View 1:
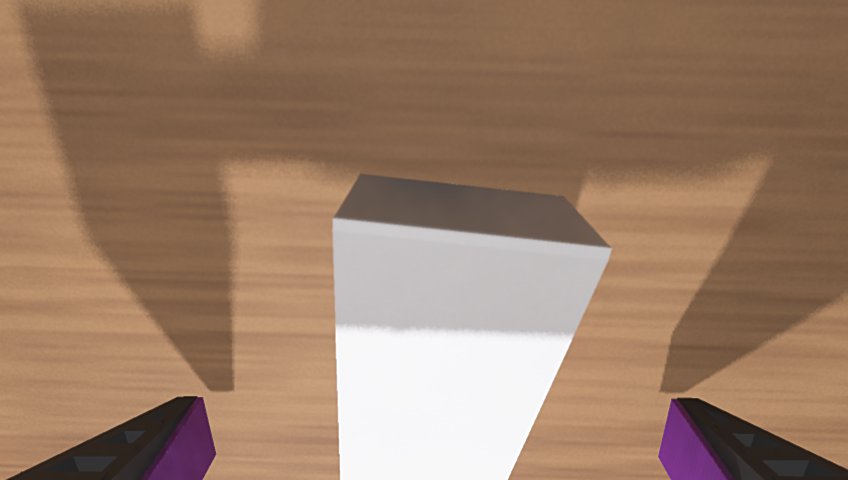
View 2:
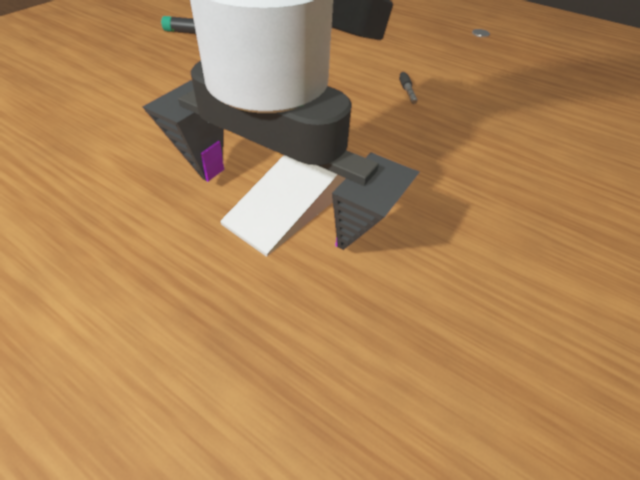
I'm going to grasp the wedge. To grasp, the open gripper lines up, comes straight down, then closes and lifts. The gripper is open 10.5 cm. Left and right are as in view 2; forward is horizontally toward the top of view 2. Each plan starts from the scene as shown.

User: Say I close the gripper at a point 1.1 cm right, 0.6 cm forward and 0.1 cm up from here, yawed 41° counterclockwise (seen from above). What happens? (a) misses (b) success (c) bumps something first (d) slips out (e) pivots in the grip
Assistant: d

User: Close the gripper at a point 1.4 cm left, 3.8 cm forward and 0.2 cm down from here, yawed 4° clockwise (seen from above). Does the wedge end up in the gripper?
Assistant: No.

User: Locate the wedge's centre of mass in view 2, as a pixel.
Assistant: (298, 187)

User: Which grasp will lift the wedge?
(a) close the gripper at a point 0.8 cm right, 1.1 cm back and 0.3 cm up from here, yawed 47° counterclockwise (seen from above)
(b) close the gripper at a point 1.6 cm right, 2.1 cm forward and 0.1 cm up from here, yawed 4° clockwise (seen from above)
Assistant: (b)

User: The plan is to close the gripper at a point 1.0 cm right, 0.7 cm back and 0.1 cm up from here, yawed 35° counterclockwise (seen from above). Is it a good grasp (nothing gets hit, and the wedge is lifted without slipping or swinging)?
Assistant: No.

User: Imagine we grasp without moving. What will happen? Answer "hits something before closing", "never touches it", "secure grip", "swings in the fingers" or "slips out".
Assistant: secure grip

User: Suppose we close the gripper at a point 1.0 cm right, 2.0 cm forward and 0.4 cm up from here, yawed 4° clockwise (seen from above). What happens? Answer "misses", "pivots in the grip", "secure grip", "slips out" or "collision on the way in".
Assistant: secure grip

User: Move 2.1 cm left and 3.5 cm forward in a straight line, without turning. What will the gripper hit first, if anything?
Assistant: The wedge

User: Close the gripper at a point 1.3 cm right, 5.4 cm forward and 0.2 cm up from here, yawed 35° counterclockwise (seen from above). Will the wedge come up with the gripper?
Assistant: No.

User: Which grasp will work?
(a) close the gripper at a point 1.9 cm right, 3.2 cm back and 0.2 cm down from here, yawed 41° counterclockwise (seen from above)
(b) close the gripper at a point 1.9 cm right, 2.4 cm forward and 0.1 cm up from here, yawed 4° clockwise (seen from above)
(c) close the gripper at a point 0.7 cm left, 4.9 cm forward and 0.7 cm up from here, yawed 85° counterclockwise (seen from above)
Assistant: (b)
